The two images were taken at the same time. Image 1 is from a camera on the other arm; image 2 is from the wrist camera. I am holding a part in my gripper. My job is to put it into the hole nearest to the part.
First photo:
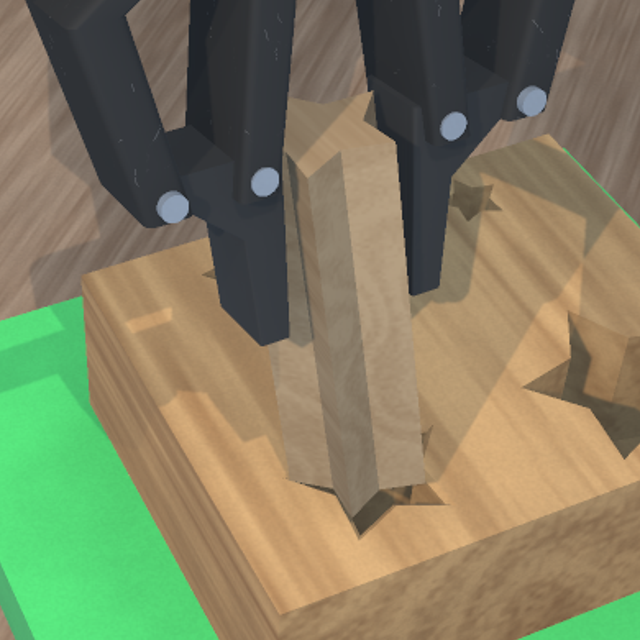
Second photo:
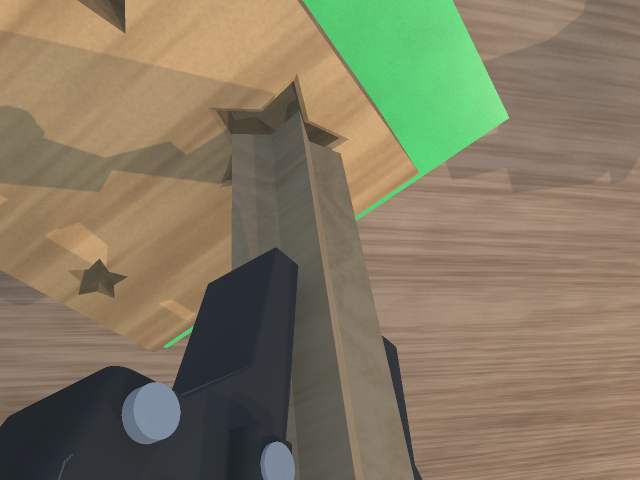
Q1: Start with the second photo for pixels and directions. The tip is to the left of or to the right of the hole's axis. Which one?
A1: Right
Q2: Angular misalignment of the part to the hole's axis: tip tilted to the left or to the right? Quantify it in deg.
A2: 5° right
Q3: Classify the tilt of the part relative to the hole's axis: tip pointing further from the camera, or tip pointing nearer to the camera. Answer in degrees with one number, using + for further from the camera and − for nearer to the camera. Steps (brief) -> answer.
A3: Tip at (283, 158)
50 mm back along its center line: (304, 361)
If it were straight, that would be at (325, 328)
The difference has a component of 31.6 px further from the camera
At about 4.06 px/mm, that's 31.6 / 4.06 = 7.8 mm
Its rear end leans asin(7.8 / 50) = 9° that way, so its tip points nearer to the camera
So: -9
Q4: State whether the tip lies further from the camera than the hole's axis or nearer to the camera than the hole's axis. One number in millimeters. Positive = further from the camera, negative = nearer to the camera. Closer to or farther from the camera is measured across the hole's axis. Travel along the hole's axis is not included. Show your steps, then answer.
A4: The second photo: tip at (283, 158), hole at (275, 145)
The first photo: tip at (359, 466), hole at (371, 469)
Let g be the gap along the axis, d the offset away from the second photo's camera, and s the offset to the right in the second photo
s ≈ 1.1 mm
In the second photo it looks 3.2 mm out along the axis: 0.48 g + 0.88 d - 0.01 s = 3.2
In the first photo it looks 0.3 mm out along the axis: 0.65 g - 0.09 d - 0.76 s = 0.3
Solving: g = 2.1 mm, d = 2.5 mm
So: 2.5
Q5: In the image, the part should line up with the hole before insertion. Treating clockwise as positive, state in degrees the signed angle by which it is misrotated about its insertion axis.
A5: -2°
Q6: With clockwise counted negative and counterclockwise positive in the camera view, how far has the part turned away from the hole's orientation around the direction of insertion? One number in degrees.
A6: +2°
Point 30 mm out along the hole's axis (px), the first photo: (385, 357)
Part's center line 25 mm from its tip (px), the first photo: (346, 364)
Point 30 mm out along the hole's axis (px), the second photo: (294, 225)
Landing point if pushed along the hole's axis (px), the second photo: (282, 153)
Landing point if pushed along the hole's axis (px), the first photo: (358, 473)
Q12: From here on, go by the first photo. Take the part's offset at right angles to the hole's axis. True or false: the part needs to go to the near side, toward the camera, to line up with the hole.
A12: False
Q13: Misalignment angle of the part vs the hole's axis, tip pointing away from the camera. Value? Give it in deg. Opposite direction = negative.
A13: -4
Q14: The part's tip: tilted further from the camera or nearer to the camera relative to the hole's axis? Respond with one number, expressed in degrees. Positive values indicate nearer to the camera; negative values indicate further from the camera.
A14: 4
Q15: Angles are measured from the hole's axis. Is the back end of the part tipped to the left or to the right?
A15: left
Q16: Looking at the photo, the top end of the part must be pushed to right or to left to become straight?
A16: right
